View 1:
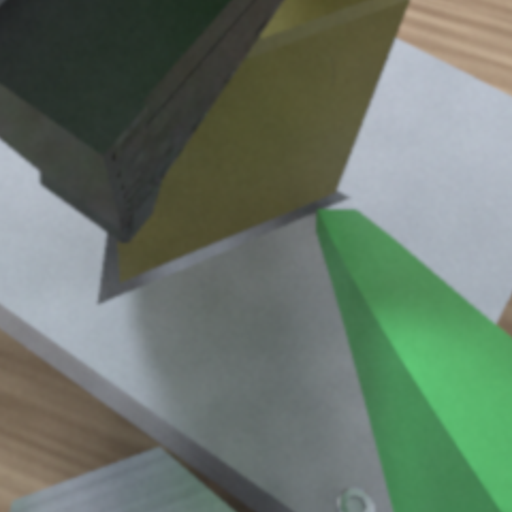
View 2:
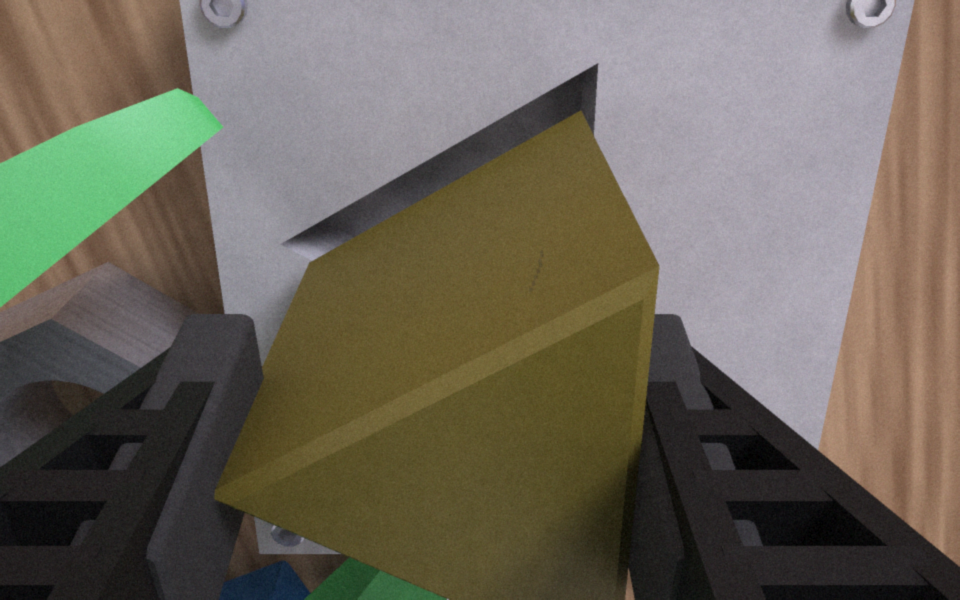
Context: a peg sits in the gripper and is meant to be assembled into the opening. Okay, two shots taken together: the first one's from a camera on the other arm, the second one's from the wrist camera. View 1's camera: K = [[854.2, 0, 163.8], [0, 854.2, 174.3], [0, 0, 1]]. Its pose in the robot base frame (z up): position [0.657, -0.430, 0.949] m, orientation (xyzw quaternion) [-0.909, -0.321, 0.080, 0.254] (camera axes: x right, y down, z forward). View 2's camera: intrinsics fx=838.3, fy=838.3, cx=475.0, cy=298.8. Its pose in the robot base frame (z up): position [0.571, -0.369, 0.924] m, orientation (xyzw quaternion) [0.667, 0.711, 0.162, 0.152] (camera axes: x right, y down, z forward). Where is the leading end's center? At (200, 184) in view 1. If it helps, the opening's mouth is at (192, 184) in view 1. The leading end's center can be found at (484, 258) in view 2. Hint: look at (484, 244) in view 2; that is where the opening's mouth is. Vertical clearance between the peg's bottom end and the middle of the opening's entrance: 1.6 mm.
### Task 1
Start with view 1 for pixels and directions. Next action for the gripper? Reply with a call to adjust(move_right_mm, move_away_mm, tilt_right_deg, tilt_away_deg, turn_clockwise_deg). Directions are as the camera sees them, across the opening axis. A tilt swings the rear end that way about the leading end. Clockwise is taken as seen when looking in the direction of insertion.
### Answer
adjust(-1.3, 0.7, 0, 0, 0)
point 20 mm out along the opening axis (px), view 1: (198, 121)
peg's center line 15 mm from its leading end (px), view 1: (205, 138)
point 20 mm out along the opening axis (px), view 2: (486, 308)
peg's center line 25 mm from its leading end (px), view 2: (487, 347)
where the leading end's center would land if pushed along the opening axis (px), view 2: (484, 254)
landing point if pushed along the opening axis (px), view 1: (199, 189)
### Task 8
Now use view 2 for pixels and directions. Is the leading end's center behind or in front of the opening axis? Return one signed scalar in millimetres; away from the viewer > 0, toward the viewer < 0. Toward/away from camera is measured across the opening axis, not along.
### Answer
1.5
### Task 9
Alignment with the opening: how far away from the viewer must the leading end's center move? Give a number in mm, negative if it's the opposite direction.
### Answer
-1.5
